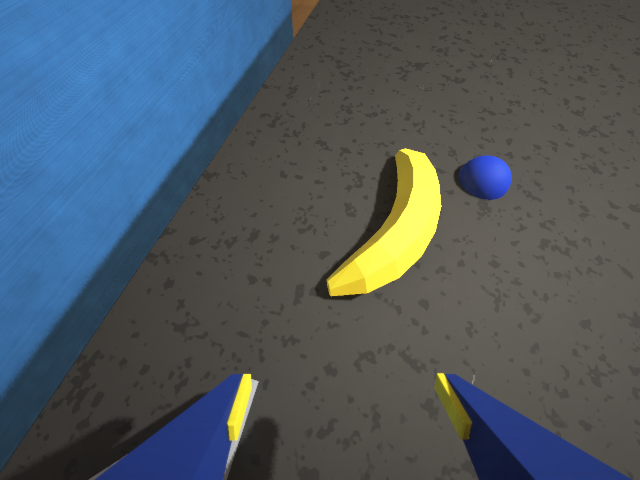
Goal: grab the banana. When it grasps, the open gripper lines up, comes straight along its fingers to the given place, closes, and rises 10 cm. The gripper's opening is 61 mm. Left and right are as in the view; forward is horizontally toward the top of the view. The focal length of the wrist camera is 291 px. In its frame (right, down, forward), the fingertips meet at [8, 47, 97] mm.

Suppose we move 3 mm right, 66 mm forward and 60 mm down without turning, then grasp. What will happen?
A finger hits the banana on the way in.

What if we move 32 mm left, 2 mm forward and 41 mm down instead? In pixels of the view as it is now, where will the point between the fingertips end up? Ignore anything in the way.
[264, 381]

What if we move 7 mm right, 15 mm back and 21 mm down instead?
[359, 429]

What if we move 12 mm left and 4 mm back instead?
[308, 393]
